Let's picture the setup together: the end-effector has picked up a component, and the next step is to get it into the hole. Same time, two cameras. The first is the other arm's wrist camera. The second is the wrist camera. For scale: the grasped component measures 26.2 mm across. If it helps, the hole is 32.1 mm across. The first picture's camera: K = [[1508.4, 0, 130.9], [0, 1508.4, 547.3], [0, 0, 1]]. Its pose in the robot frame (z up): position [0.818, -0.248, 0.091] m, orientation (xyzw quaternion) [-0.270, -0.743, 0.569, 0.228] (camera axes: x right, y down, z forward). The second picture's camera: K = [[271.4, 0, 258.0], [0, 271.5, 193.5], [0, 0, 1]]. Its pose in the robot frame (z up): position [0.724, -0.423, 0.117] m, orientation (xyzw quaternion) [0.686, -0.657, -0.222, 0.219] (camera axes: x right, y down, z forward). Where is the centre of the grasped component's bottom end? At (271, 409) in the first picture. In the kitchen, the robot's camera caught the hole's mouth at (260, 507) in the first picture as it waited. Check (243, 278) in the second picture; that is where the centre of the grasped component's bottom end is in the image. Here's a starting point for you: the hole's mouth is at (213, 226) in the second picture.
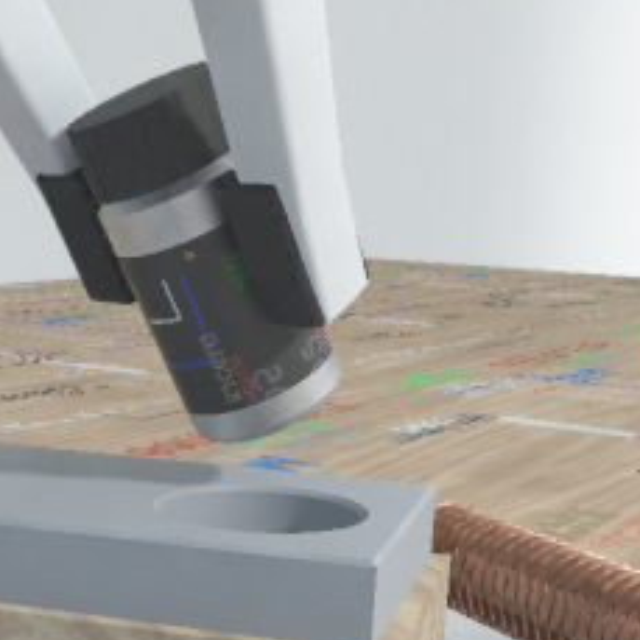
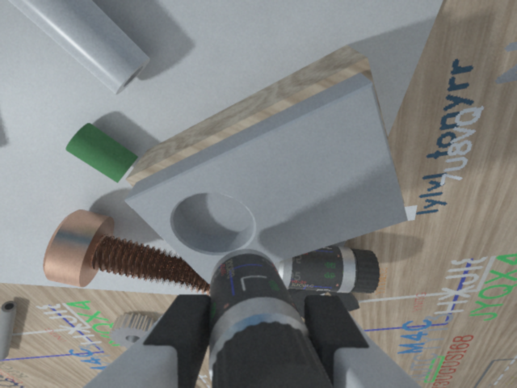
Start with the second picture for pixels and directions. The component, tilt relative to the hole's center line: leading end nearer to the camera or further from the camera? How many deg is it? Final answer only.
27° further
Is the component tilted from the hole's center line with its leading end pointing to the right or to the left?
left
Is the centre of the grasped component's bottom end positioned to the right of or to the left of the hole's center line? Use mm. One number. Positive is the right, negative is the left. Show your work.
Leading end at (243, 278), hole at (213, 226)
Gap along the axis ≈ 12.4 mm
Pushed straight in, it lands at (245, 254)
Its miss has a component of 35.6 px to the right
Scale that way ≈ 2.44 px/mm
Offset = 35.6 / 2.44 = 14.6 mm
So: 14.6
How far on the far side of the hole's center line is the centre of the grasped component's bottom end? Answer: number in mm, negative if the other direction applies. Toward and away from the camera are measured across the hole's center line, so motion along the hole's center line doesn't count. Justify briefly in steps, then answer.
The second picture: leading end at (243, 278), hole at (213, 226)
The first picture: leading end at (271, 409), hole at (260, 507)
Let g be the gap along the axis, d the offset away from the second picture's camera, and s the offset to the right in the second picture
s ≈ 14.6 mm
In the second picture it looks 17.3 mm out along the axis: 0.7 g + 0.71 d - 0.07 s = 17.3
In the first picture it looks 16.5 mm out along the axis: 0.98 g + 0.14 d + 0.17 s = 16.5
Solving: g = 12.4 mm, d = 13.6 mm
So: 13.6
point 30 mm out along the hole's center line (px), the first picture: (270, 314)
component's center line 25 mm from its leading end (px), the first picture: (214, 274)
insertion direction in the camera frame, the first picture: [-0.03, 0.97, 0.25]
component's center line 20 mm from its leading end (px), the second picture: (251, 308)
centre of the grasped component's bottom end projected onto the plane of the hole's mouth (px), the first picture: (267, 481)
